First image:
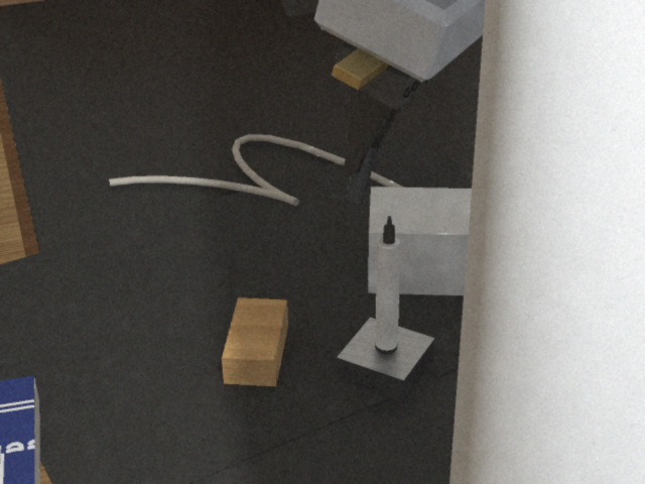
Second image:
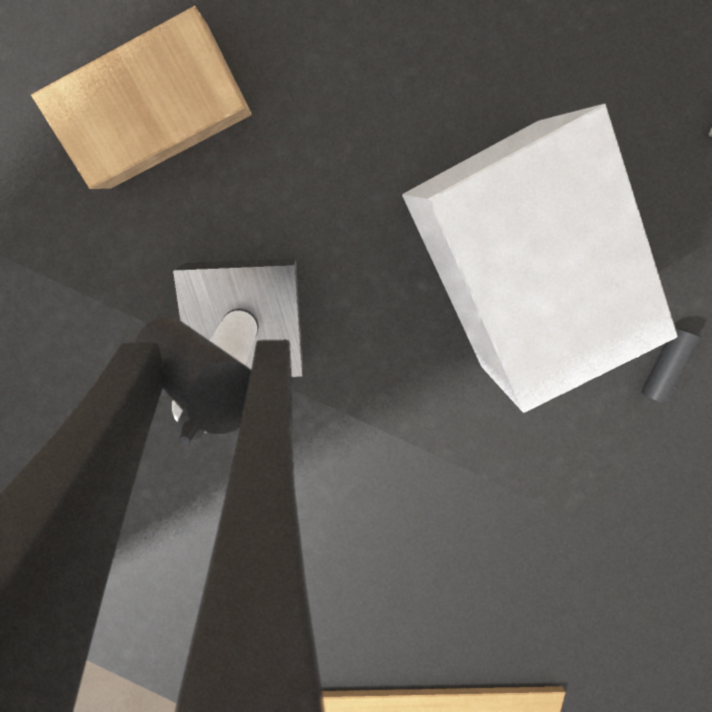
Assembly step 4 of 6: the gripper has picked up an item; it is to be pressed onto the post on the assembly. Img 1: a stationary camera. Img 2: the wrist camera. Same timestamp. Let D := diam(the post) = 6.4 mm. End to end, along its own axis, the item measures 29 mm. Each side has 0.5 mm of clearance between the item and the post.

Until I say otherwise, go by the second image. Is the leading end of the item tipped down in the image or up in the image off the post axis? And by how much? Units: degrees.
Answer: down, 1°
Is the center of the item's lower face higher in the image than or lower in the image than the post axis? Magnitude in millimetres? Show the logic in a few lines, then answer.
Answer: Leading end at (165, 345), post at (184, 441)
Gap along the axis ≈ 2.5 mm
Pushed straight on, it lands at (168, 341)
Its miss has a component of 100.7 px up in the image
Scale that way ≈ 4.99 px/mm
Offset = 100.7 / 4.99 = 20.2 mm
So: higher, 20.2 mm
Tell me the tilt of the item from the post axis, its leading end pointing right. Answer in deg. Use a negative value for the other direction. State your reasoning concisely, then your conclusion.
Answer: Leading end at (165, 345)
20 mm back along its center line: (201, 377)
If it were straight, that would be at (127, 387)
The difference has a component of 70.0 px right
At about 7.18 px/mm, that's 70.0 / 7.18 = 9.7 mm
Its rear end leans asin(9.7 / 20) = 29° that way, so its leading end points left
So: -29
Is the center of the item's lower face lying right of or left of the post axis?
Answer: left
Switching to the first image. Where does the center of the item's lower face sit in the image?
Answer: (353, 202)
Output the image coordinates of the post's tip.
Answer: (389, 216)
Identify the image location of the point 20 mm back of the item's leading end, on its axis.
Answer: (363, 164)
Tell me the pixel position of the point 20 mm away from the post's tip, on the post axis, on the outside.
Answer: (390, 182)
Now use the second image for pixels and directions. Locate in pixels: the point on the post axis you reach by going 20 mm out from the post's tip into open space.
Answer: (154, 501)
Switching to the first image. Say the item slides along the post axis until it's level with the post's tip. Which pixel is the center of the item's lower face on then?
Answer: (353, 207)
